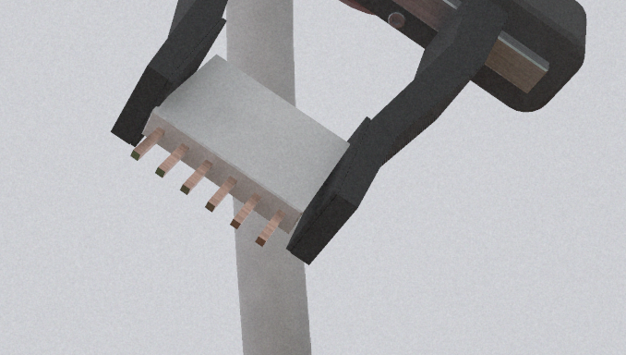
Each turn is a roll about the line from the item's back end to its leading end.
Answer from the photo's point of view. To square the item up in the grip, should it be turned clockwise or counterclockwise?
clockwise
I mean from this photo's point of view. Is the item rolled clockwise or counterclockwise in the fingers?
counterclockwise
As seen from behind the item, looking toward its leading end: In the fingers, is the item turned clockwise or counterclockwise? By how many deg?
4 deg clockwise
